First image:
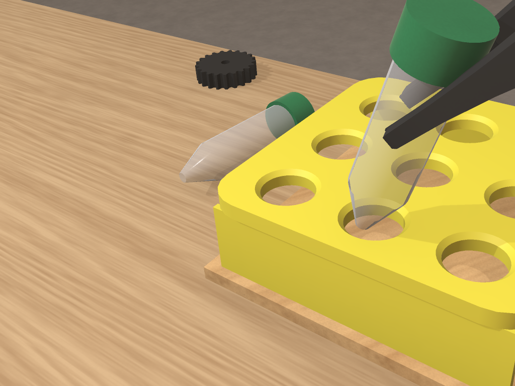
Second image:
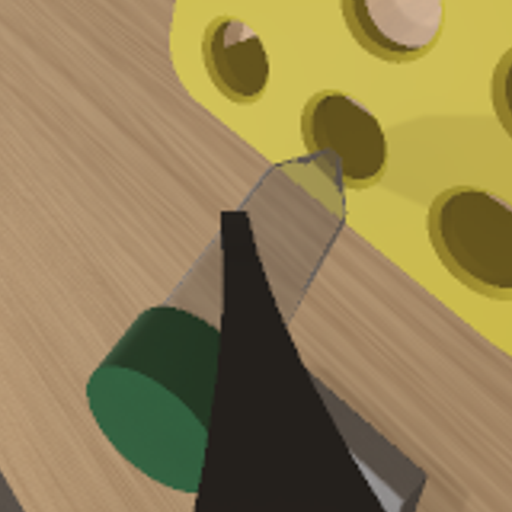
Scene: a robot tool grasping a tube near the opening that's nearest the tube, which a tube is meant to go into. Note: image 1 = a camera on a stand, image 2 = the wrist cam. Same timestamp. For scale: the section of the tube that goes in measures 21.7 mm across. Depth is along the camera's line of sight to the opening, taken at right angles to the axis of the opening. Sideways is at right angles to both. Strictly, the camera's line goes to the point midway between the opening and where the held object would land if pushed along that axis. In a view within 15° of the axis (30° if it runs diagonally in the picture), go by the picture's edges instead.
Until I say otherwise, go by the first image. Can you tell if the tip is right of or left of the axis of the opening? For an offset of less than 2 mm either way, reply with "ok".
left
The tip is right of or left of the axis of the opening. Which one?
left
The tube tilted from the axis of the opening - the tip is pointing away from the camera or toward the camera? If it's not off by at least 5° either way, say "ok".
away
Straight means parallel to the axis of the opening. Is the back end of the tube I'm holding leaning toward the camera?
Yes.
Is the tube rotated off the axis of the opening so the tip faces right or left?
left
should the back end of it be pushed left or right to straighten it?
left
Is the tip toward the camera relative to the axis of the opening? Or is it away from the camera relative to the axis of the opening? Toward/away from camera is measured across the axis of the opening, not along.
toward
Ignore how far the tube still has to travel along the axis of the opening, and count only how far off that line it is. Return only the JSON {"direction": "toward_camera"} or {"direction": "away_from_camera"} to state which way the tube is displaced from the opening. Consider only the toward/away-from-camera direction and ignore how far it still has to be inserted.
{"direction": "toward_camera"}
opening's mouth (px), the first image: [373, 218]
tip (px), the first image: [362, 224]
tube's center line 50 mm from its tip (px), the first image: [408, 117]
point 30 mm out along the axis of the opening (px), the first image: [375, 147]
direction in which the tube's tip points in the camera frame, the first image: [-0.17, 0.69, 0.71]
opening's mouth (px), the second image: [342, 139]
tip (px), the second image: [330, 158]
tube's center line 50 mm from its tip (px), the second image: [245, 286]
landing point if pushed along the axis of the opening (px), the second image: [332, 156]
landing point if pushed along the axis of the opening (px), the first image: [362, 226]
